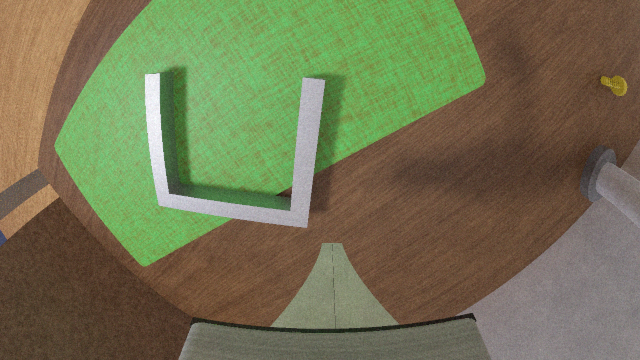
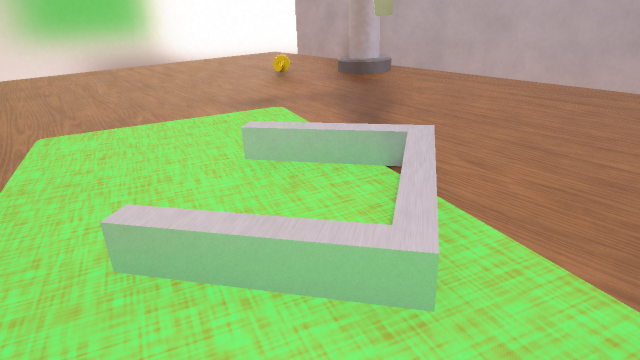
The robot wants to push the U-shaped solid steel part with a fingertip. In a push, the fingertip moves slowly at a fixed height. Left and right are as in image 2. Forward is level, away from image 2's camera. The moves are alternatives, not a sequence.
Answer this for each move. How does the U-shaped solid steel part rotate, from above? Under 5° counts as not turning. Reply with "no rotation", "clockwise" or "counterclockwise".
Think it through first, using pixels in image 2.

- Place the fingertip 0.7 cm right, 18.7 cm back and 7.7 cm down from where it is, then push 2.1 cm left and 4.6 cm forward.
Center of mass: (342, 184)
Path: (482, 281) to (395, 217)
Looking along the push, its line passes 0.2 cm left of the center of mass.
The fingertip meets that side 52° from head-on, so it slides along it, and the force ends up left of the center of mass.
That turns it clockwise.
Answer: clockwise

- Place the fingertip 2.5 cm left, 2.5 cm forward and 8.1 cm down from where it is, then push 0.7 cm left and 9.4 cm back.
Center of mass: (342, 184)
Path: (346, 124) to (344, 167)
Looking along the push, its line passes 0.1 cm left of the center of mass.
That leaves almost no lever to turn it.
Answer: no rotation

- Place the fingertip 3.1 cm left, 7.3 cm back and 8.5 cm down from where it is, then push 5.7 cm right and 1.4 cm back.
Center of mass: (342, 184)
Path: (345, 175) to (449, 181)
Looking along the push, its line passes 1.8 cm left of the center of mass.
Pushing on the left turns it clockwise.
Answer: clockwise

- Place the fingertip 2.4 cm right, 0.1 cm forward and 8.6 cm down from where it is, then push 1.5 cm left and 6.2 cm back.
Center of mass: (342, 184)
Path: (412, 136) to (409, 166)
Looking along the push, its line passes 3.4 cm left of the center of mass.
Pushing on the left turns it clockwise.
Answer: clockwise

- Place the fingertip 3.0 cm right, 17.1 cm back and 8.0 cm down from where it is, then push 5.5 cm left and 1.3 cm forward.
Center of mass: (342, 184)
Path: (530, 260) to (374, 246)
Looking along the push, its line passes 6.3 cm left of the center of mass.
Pushing on the left turns it clockwise.
Answer: clockwise

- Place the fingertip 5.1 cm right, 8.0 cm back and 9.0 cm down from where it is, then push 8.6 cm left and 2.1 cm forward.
Center of mass: (342, 184)
Path: (488, 183) to (337, 175)
Looking along the push, its line passes 3.1 cm right of the center of mass.
Pushing on the right turns it counterclockwise.
Answer: counterclockwise

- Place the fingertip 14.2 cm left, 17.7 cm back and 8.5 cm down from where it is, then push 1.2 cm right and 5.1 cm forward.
Center of mass: (342, 184)
Path: (54, 296) to (143, 226)
Looking along the push, its line passes 8.5 cm left of the center of mass.
Pushing on the left turns it clockwise.
Answer: clockwise
